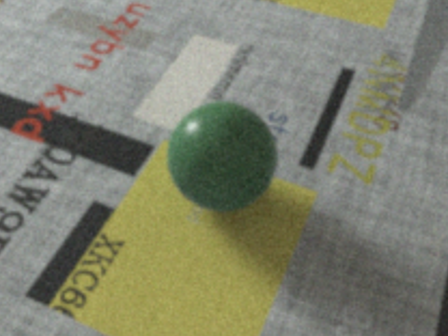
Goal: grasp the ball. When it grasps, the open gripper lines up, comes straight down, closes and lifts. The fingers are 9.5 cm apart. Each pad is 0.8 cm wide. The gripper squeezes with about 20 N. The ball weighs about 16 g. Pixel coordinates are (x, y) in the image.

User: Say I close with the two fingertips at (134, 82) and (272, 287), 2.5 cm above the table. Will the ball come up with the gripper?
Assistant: No.
